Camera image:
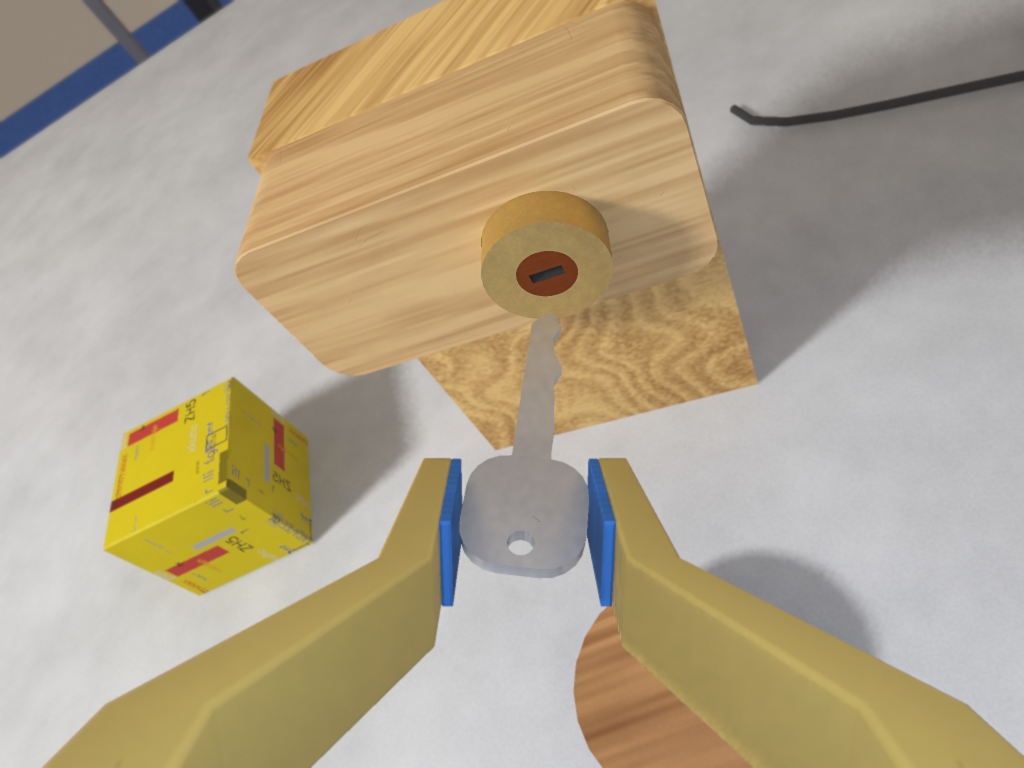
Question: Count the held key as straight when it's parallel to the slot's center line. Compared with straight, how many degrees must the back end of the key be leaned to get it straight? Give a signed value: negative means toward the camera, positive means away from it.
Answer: +4°

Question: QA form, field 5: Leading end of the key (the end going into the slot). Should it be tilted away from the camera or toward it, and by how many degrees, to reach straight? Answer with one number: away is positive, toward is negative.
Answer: -4°

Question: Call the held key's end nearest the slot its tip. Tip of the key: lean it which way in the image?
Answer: Left

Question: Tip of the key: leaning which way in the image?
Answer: Right

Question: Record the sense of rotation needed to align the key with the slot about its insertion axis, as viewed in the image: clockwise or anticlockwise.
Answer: anticlockwise
